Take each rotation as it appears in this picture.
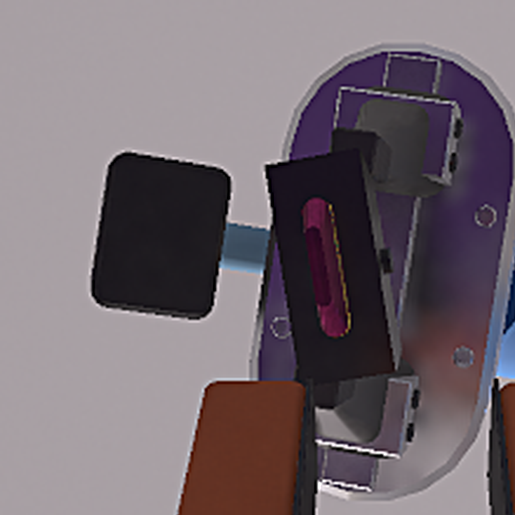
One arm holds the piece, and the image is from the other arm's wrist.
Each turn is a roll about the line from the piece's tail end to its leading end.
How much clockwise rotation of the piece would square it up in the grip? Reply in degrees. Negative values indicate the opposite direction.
18.6
